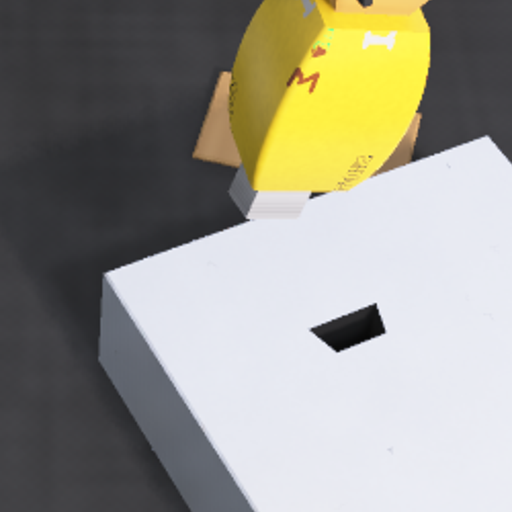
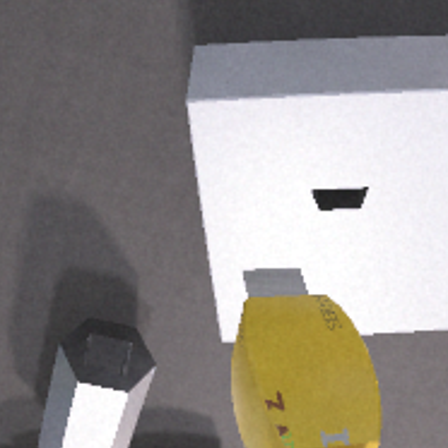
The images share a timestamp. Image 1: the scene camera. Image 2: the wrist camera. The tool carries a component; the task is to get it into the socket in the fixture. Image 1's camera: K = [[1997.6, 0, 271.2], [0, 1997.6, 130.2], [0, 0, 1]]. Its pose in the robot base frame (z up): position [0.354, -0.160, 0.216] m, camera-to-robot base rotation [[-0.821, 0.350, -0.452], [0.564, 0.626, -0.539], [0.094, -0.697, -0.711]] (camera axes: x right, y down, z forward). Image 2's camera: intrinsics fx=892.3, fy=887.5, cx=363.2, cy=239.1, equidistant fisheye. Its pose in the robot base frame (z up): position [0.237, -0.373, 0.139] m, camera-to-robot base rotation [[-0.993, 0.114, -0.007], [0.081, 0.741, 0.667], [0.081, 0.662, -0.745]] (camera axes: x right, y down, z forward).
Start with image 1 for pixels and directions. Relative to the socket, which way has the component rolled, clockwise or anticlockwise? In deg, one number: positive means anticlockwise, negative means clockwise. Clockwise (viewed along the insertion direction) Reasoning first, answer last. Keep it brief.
Across its leading end, its midline runs from (232, 206) to (301, 206)
Matched to the socket, that would run from (236, 213) to (298, 200)
So it's rolled about 13° clockwise
Answer: -13
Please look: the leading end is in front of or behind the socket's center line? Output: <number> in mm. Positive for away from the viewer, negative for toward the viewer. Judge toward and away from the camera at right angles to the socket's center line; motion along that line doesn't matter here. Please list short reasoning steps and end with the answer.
Image 1: leading end at (267, 206), socket at (352, 329)
Image 2: leading end at (268, 276), socket at (339, 199)
Let g be the gap along the axis, d the offset away from image 1's camera, and s the offset to the right in image 1
s ≈ -12.7 mm
In image 1 it looks 12.1 mm out along the axis: 0.64 g + 0.77 d + 0.03 s = 12.1
In image 2 it looks 10.6 mm out along the axis: 0.63 g - 0.58 d + 0.51 s = 10.6
Solving: g = 23.8 mm, d = -3.6 mm
Answer: -3.6
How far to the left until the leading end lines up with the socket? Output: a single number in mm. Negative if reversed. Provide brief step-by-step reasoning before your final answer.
Leading end at (267, 206), socket at (352, 329)
Gap along the axis ≈ 23.9 mm
Pushed straight in, it lands at (249, 333)
Its miss has a component of 100.2 px to the left
Scale that way ≈ 7.91 px/mm
Offset = 100.2 / 7.91 = 12.7 mm
Answer: -12.7
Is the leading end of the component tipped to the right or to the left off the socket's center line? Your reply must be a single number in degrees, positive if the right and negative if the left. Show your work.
Leading end at (267, 206)
20 mm back along its center line: (323, 87)
If it were straight, that would be at (284, 85)
The difference has a component of 38.6 px to the right
At about 9.04 px/mm, that's 38.6 / 9.04 = 4.3 mm
Its rear end leans asin(4.3 / 20) = 12° that way, so its leading end points to the left
Answer: -12
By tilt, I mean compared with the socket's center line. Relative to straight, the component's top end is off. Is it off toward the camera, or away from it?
away
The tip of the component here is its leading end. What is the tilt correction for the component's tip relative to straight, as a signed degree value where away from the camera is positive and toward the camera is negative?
+3°
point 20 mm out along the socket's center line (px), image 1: (372, 224)
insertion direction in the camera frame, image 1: [-0.09, 0.70, 0.71]
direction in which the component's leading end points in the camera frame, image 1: [-0.31, 0.68, 0.66]
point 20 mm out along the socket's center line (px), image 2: (347, 278)
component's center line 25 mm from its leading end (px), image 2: (309, 412)
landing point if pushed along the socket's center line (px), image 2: (268, 180)
